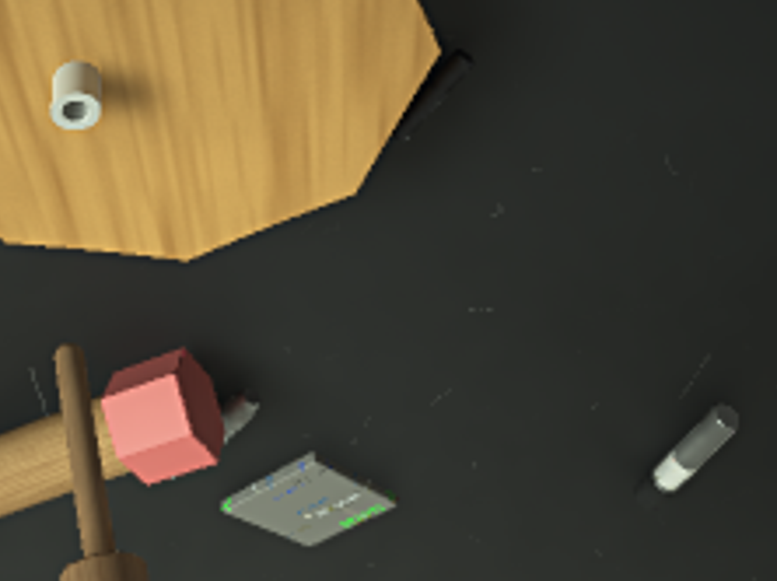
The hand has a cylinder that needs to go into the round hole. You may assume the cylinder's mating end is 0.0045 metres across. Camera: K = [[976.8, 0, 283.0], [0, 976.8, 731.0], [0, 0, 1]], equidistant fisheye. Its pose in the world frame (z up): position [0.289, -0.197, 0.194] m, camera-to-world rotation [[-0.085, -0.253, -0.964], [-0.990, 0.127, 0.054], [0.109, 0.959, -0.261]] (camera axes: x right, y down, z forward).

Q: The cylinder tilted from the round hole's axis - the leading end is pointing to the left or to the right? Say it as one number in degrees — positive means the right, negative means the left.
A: -7

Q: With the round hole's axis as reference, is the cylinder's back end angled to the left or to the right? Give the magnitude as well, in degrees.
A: 7 degrees right

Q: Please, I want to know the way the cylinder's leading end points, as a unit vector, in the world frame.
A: [0.06, 0.10, -0.99]

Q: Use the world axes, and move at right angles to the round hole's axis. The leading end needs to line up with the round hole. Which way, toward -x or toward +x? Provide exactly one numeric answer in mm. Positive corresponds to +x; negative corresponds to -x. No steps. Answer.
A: -0.6

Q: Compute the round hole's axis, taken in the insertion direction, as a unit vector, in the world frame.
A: [0.00, 0.00, -1.00]

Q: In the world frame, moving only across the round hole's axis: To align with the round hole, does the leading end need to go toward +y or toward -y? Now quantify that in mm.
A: 0.4 mm -y

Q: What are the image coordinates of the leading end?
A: [68, 346]

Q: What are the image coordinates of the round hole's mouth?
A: [75, 111]

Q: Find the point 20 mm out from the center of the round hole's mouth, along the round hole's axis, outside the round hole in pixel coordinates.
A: [73, 179]

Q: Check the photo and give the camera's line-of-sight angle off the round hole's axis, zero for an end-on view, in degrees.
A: 38

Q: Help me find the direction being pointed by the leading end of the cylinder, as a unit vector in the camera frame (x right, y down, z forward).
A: [-0.21, -0.96, 0.20]

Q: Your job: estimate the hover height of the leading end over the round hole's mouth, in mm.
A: 59.0

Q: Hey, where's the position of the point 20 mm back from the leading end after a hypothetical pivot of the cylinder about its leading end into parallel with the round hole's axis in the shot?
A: [68, 456]

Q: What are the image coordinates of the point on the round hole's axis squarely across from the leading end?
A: [71, 348]

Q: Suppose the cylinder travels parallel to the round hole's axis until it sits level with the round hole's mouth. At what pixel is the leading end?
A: [72, 109]
